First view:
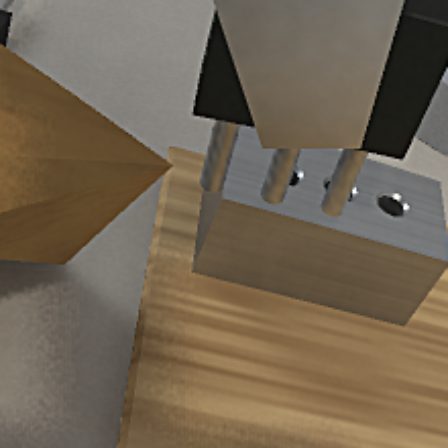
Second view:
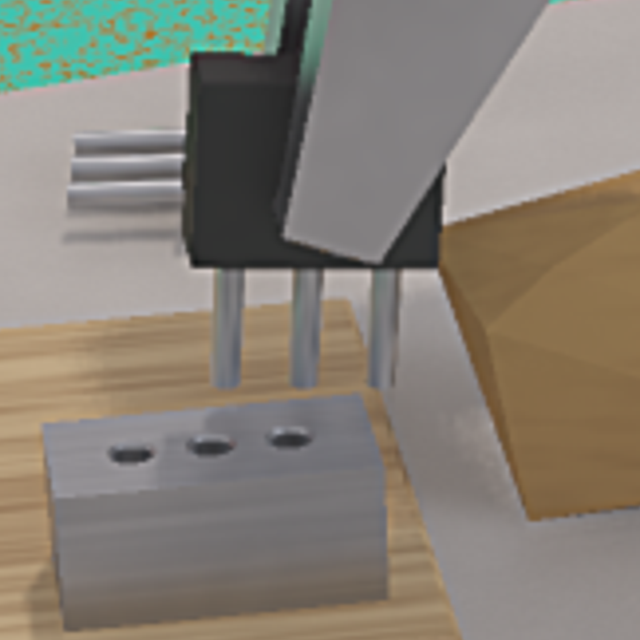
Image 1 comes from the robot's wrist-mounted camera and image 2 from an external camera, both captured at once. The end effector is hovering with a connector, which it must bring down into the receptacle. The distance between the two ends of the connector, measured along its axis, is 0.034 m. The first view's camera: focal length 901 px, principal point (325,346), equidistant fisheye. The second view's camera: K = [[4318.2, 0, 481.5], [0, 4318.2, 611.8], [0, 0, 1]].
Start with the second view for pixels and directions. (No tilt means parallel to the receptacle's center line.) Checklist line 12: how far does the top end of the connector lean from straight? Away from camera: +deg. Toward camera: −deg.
3°
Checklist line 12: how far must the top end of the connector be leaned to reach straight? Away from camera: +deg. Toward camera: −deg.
-3°
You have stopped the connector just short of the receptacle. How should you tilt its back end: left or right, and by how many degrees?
Left, 5°
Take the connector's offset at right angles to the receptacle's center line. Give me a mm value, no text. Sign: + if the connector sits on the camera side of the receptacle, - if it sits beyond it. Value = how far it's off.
-9
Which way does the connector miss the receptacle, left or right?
right
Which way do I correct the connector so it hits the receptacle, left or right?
left
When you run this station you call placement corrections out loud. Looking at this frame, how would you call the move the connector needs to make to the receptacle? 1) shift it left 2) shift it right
1
